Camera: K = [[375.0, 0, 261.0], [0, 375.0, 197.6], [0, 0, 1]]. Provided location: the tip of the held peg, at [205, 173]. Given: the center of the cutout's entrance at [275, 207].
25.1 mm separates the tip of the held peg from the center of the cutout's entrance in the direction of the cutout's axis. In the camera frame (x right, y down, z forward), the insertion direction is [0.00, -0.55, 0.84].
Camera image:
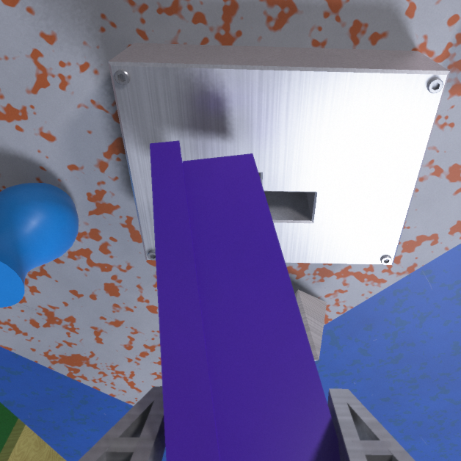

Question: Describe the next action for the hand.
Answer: Tilt the held peg's rear end 14° left and 17° toward the camera, pivoting on its tip. Shift the held peg 3.20 cm right and 3.10 cm away from the camera. Then guide it straight in.
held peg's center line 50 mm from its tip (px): [225, 287]
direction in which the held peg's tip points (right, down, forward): [-0.22, -0.76, 0.62]
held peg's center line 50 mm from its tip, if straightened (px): [184, 259]
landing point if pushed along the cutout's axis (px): [212, 146]
